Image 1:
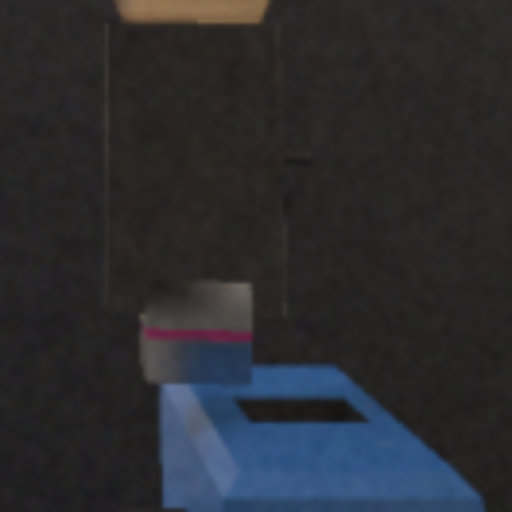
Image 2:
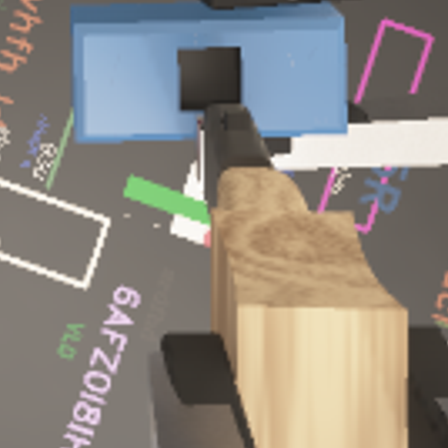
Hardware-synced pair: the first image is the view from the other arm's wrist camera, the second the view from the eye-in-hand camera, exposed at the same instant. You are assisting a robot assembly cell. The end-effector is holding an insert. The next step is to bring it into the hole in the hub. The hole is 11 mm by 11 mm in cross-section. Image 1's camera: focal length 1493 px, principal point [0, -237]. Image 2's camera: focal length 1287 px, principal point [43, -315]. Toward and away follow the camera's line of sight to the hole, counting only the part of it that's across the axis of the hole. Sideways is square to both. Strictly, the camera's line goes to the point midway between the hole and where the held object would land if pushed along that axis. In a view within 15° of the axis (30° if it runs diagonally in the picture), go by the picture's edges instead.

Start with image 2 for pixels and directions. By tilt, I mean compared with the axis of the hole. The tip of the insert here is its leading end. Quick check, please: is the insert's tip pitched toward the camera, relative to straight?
No
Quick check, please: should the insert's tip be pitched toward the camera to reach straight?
Yes
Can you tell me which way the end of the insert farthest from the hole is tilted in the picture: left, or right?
Left
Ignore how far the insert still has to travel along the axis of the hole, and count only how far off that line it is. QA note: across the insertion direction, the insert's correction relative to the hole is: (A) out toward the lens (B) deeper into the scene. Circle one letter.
A
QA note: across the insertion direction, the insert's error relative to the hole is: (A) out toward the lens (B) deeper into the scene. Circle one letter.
B
